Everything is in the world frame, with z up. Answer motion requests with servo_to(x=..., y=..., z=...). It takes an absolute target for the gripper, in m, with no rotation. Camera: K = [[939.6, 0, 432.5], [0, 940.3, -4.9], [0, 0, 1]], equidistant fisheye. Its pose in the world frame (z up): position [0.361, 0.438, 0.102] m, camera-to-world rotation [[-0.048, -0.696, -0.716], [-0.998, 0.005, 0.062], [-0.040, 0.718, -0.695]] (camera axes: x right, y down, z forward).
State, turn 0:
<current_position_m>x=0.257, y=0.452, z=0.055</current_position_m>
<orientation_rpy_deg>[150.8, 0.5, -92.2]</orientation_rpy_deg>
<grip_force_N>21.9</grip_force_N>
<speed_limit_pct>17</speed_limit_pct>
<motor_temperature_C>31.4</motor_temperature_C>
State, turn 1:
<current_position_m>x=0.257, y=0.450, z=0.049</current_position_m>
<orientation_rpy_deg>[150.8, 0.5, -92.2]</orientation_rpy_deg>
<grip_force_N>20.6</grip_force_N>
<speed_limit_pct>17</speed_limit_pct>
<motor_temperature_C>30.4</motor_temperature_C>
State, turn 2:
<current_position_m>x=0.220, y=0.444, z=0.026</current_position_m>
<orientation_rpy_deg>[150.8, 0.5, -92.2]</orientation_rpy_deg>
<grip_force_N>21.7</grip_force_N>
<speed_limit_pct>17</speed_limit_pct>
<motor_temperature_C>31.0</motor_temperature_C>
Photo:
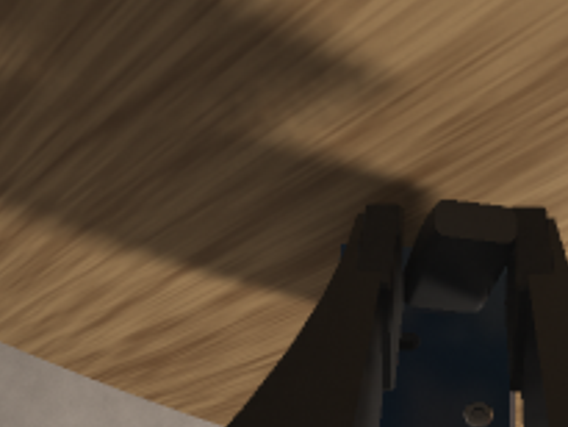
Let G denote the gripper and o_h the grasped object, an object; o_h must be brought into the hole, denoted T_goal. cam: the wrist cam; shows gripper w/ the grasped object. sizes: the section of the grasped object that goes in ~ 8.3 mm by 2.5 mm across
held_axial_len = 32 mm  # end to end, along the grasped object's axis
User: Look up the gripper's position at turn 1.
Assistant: x=0.257, y=0.450, z=0.049
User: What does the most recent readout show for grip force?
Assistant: 21.7 N
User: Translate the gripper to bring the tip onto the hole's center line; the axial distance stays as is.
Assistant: servo_to(x=0.220, y=0.451, z=0.032)
